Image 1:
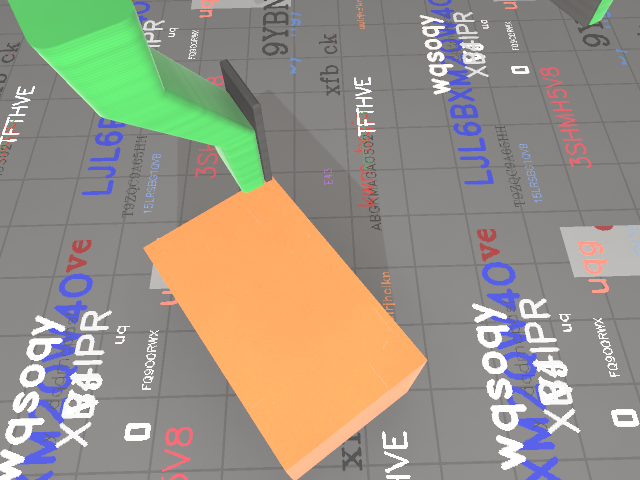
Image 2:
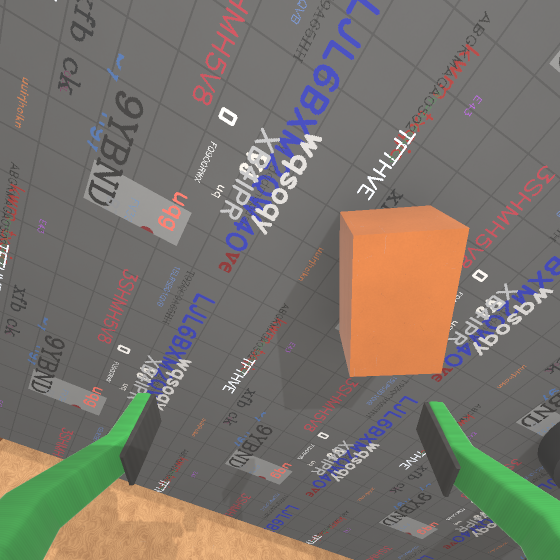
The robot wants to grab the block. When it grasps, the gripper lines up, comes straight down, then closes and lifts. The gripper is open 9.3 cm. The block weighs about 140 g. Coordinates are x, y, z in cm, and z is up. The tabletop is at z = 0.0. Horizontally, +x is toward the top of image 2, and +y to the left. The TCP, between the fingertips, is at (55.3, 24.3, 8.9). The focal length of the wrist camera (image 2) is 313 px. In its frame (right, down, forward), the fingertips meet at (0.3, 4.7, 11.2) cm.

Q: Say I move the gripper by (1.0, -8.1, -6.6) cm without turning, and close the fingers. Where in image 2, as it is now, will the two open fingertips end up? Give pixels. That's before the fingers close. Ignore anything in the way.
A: (354, 295) and (533, 299)

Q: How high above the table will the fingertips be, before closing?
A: 2.3 cm

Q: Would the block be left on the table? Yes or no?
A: Yes
